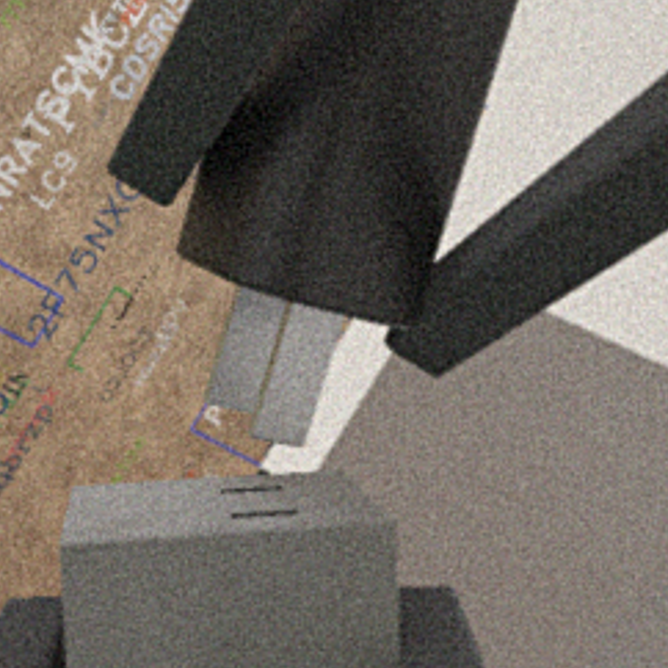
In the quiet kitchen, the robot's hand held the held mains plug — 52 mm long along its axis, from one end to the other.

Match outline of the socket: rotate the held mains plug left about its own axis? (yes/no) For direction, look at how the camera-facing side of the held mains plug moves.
yes
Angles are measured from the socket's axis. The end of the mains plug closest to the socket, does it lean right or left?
It leans left.
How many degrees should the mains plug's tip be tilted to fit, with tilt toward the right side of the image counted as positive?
19°
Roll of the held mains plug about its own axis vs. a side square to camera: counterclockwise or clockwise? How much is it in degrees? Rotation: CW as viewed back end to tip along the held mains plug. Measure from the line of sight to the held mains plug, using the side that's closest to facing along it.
28 degrees counterclockwise
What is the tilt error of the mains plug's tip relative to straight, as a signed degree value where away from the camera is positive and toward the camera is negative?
+3°
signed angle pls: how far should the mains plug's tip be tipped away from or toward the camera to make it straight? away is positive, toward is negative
-3°
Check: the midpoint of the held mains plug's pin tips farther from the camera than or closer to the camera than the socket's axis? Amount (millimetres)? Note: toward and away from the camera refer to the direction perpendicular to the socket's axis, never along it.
7 mm farther
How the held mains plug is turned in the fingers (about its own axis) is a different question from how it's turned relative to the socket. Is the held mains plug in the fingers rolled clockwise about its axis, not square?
no
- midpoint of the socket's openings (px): (257, 501)
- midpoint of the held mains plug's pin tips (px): (250, 424)
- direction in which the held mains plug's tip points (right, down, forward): [-0.29, 0.94, 0.17]
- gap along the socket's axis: 7 mm
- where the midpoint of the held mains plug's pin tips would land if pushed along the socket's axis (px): (253, 487)
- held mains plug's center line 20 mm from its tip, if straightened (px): (242, 241)
